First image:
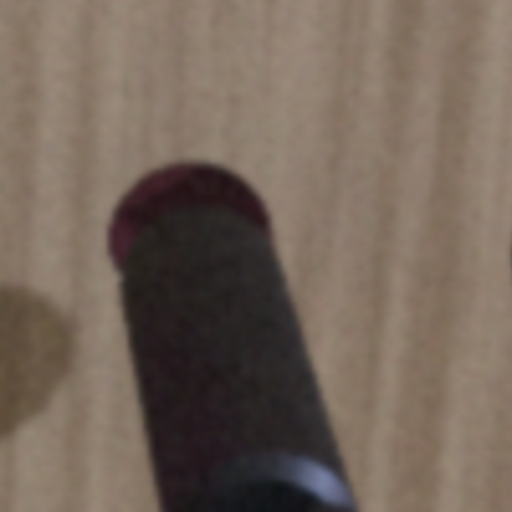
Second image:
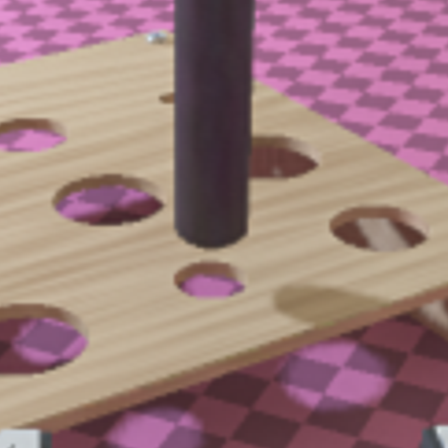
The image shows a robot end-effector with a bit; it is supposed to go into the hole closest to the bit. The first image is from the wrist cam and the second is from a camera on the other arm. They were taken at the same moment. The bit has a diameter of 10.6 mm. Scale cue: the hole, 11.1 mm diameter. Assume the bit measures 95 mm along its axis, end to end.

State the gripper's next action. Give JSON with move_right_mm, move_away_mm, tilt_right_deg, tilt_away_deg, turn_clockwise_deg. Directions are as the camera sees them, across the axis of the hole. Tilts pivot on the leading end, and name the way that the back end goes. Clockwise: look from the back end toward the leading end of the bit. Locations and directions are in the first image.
{"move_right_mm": 0.0, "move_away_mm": 0.0, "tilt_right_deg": 0, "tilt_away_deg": 0, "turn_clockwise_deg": 0}
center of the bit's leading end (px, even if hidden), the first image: (199, 278)
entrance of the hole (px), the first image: (190, 241)
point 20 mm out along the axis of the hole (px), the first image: (217, 349)
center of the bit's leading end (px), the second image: (211, 235)
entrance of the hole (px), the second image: (211, 279)
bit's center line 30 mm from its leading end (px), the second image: (214, 36)
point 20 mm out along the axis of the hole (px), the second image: (212, 155)
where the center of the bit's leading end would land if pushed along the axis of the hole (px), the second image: (211, 279)
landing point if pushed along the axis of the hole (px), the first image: (190, 241)
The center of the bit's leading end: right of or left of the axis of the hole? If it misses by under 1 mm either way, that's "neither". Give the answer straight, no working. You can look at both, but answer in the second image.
neither
